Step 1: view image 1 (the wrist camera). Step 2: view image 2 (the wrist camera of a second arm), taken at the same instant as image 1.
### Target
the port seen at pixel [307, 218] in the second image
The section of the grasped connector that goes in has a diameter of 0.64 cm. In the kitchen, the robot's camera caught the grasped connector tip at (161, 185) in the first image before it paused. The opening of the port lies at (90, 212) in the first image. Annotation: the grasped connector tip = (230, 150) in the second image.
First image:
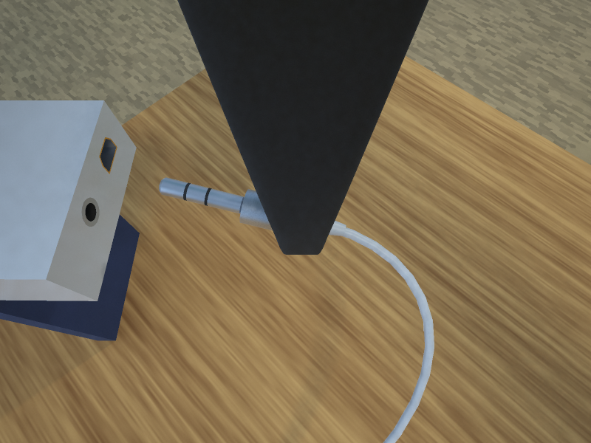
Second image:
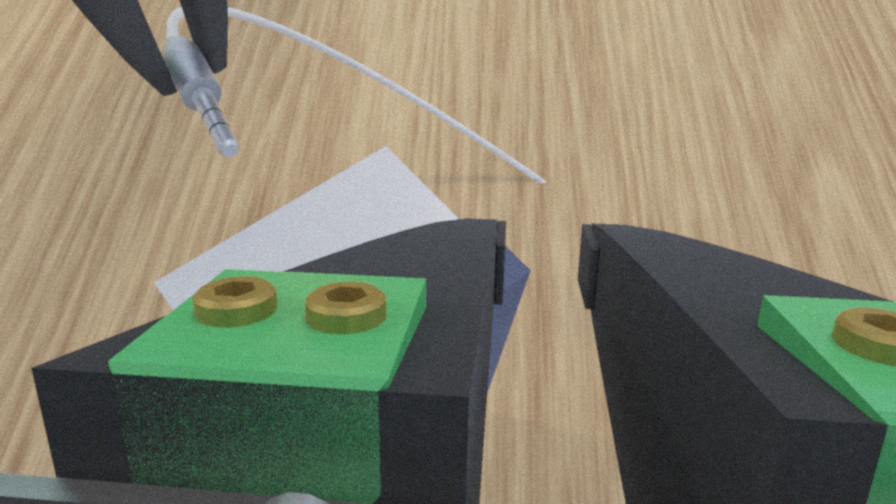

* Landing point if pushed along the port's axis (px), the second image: (283, 213)
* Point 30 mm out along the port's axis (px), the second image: (252, 154)
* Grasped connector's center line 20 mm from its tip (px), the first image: (216, 199)
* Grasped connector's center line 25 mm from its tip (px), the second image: (205, 103)
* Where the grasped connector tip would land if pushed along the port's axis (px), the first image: (82, 185)

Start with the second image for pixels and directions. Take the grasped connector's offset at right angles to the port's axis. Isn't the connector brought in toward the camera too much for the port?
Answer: Yes
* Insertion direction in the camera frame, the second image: [0.65, 0.67, -0.36]

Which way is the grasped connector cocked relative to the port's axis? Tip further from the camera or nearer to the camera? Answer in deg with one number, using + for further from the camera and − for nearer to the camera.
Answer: -10.8

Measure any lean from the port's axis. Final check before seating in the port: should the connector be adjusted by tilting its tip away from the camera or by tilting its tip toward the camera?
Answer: It should be adjusted by tilting its tip 10.8° away from the camera.
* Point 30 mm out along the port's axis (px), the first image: (171, 212)

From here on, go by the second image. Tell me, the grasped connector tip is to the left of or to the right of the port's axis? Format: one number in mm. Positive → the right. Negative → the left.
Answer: -4.2
